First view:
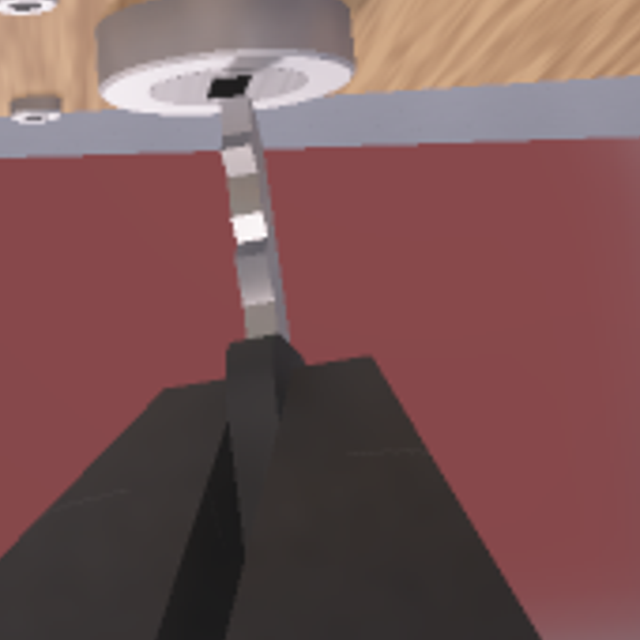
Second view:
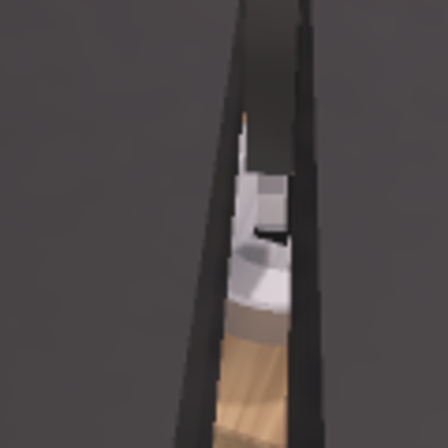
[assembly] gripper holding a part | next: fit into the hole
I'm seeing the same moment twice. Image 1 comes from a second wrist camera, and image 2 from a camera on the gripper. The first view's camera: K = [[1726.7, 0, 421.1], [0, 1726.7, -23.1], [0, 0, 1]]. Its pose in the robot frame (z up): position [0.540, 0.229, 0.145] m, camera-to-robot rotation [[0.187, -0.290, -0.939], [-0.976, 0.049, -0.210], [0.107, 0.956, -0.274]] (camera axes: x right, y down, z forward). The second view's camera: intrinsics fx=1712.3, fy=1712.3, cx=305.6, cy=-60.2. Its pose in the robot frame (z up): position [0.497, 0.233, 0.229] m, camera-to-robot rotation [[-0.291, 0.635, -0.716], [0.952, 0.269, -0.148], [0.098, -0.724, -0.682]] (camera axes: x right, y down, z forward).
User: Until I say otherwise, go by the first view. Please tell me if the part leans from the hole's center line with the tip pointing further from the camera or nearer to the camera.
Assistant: Further
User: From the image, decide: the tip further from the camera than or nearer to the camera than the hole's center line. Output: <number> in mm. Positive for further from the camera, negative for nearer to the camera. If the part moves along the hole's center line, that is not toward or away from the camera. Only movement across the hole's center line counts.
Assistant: -2.8
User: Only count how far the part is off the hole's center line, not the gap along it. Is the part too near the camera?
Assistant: Yes
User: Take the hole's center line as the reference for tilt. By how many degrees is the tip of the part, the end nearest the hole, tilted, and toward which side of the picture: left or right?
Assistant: 3° to the left
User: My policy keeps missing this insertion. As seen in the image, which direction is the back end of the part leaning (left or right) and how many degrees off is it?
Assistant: Right, 3 degrees
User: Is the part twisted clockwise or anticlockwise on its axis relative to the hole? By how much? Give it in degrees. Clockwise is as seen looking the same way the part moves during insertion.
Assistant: 15 degrees anticlockwise
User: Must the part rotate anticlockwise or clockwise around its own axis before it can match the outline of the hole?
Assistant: Clockwise
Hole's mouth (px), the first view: [228, 86]
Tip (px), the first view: [235, 100]
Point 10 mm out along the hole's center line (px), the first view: [238, 214]
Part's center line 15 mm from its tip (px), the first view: [261, 294]
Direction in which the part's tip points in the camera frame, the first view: [-0.17, -0.92, 0.37]
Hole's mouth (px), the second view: [282, 208]
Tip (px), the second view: [271, 220]
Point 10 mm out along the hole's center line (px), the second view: [293, 131]
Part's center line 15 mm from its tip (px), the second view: [274, 114]
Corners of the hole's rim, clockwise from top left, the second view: [278, 171], [311, 181], [286, 247], [251, 236]
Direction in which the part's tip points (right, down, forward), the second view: [-0.03, 0.66, 0.75]
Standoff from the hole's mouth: 1.8 mm
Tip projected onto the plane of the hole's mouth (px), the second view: [269, 233]
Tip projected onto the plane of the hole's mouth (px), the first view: [233, 78]
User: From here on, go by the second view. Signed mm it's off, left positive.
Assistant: 0.7 mm
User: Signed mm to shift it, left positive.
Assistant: -0.7 mm
